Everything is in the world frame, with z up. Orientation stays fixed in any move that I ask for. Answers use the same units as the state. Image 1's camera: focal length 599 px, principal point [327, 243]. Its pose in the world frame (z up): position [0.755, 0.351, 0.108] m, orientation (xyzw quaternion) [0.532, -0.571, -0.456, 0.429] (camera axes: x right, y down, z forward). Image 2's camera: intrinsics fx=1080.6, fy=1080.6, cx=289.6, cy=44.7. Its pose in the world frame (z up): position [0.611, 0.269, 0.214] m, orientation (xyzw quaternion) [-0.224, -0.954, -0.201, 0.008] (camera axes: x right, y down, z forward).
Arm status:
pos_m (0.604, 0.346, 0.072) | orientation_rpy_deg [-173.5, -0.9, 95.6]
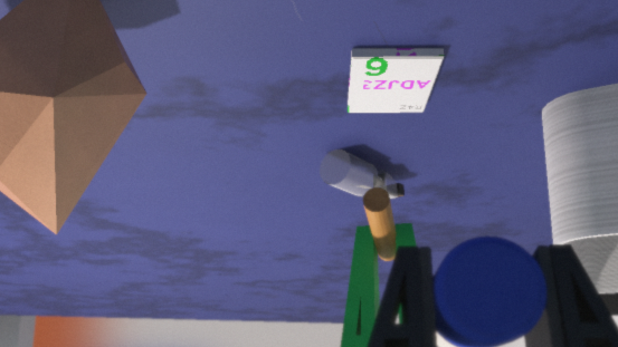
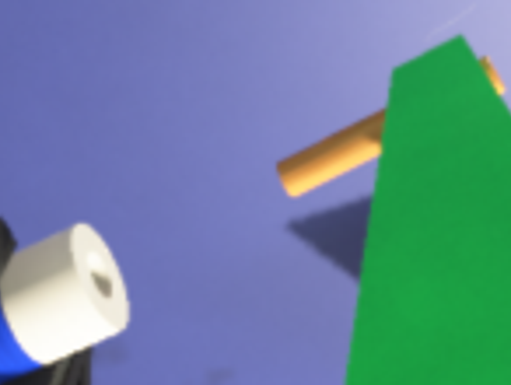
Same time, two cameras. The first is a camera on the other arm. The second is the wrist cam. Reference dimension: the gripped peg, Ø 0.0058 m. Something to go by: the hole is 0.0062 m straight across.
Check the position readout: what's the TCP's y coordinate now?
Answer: 0.346 m
